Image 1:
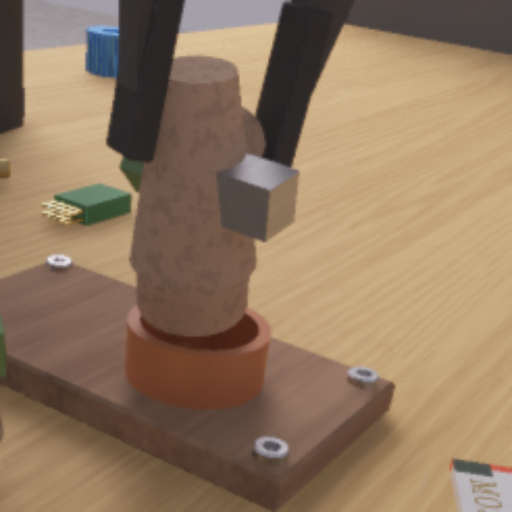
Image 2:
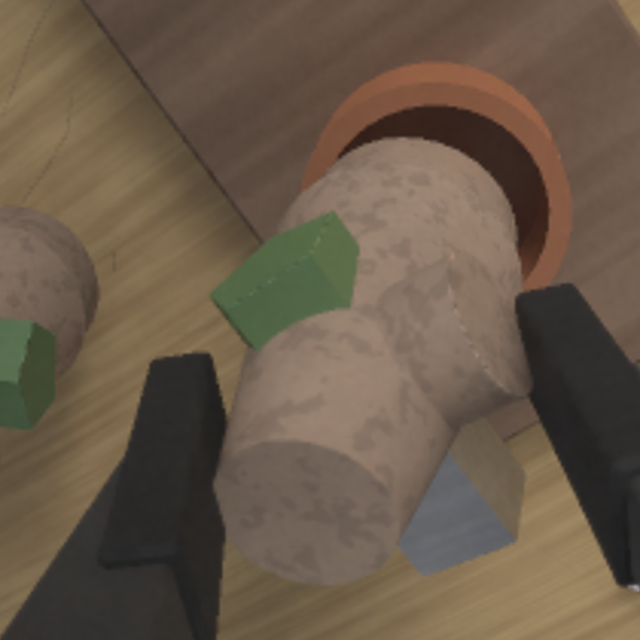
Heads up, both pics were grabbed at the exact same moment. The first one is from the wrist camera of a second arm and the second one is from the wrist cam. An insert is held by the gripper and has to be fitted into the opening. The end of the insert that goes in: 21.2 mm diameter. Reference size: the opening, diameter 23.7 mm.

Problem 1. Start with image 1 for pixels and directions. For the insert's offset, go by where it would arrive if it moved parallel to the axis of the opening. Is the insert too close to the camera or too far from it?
Too close
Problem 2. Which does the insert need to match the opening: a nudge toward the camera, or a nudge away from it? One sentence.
It needs a nudge away from the camera.
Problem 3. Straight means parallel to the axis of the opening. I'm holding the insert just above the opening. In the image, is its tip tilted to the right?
Yes
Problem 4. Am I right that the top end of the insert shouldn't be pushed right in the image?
No
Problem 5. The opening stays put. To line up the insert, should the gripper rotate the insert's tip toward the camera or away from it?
Rotate the tip 9° toward the camera.
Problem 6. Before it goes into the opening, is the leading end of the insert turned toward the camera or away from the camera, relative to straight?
away
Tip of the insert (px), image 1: (191, 306)
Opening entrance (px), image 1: (199, 323)
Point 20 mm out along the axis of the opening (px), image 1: (211, 221)
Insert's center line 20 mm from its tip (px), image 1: (194, 207)
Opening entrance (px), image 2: (434, 217)
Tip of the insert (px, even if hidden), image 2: (411, 233)
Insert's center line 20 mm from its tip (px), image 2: (372, 338)
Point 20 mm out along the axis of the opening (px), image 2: (431, 292)
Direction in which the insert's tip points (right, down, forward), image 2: [0.25, -0.33, 0.91]
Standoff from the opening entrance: 3.8 mm
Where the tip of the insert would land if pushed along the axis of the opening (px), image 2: (413, 221)
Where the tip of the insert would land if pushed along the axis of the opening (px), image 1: (189, 325)
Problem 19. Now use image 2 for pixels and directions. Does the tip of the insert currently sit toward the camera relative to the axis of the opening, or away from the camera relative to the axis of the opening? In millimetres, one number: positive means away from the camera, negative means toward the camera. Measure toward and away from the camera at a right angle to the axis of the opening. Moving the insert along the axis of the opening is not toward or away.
0.6
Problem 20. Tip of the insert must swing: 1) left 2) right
1
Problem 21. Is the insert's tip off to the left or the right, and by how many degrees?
The right, 7°
